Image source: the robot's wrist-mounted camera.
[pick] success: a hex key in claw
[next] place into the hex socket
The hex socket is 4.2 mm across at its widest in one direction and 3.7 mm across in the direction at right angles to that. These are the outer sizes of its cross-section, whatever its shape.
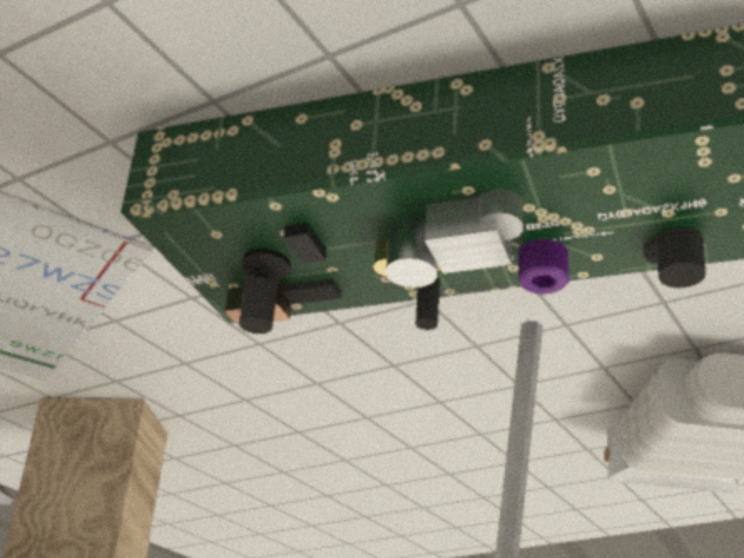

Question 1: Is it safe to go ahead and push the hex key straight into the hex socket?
Not yet. Swing the hex key's tail end 6° right and 9° towards the camera, pivoting on its tip. Turn it 14° counterclockwise, as seen from its tail end. Shift the hex key 2 mm right and 11 mm towards the camera. Then slide it straight in.
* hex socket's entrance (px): (543, 282)
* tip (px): (532, 323)
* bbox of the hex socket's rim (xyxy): [530, 275, 556, 289]
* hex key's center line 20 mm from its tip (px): (519, 439)
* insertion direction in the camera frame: [0.02, -0.90, 0.44]
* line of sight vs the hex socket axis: 58°
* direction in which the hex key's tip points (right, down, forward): [0.11, -0.95, 0.29]
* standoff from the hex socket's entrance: 1 mm
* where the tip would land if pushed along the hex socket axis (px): (532, 317)
